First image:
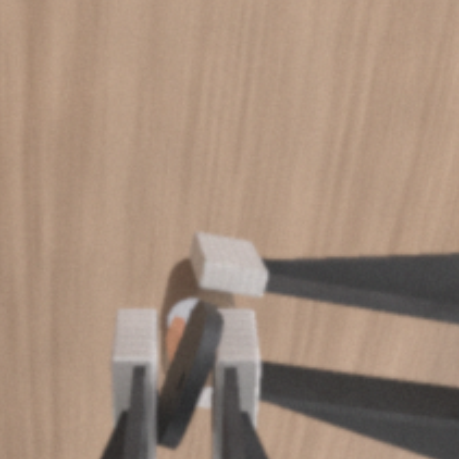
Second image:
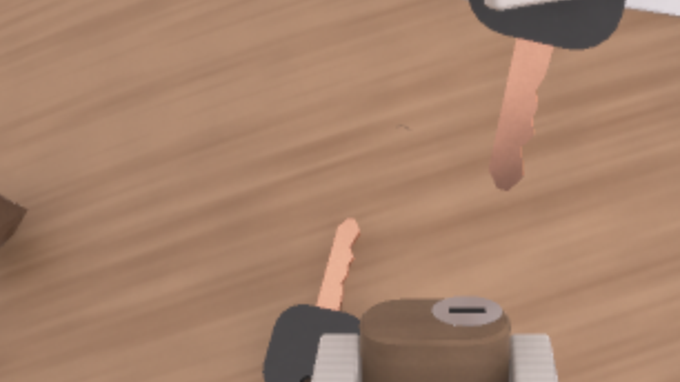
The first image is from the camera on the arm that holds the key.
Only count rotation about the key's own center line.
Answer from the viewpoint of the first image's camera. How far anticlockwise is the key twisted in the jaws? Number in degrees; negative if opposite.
-20
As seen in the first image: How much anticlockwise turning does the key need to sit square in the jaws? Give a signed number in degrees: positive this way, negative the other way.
20
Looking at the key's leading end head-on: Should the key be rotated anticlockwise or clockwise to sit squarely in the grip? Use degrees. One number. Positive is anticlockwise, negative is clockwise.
-20
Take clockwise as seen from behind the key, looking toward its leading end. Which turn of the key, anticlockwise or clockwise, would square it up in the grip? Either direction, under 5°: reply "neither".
anticlockwise
